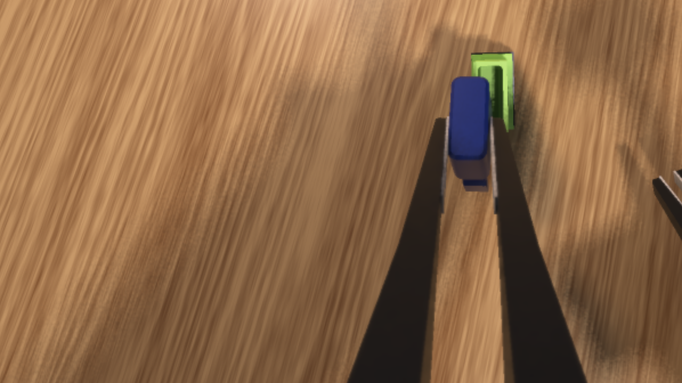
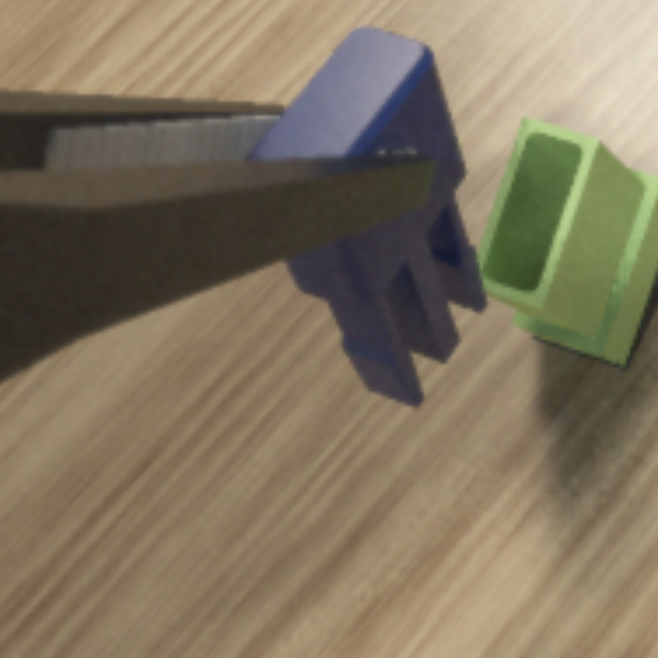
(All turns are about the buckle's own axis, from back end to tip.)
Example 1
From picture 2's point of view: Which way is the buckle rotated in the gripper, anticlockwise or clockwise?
clockwise

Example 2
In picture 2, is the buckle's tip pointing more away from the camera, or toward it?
away
